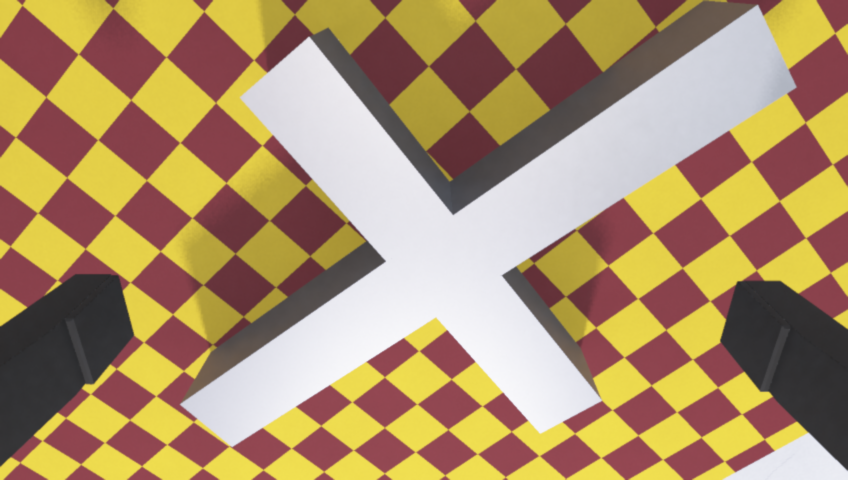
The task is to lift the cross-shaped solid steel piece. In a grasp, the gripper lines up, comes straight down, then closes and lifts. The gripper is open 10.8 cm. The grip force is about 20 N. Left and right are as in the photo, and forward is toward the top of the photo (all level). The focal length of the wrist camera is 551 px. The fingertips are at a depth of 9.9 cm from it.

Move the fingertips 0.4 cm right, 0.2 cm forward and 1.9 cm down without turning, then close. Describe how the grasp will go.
It's held firmly, and lifts cleanly.

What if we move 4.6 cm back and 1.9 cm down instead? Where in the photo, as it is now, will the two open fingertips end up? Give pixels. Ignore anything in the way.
(207, 423) and (646, 428)
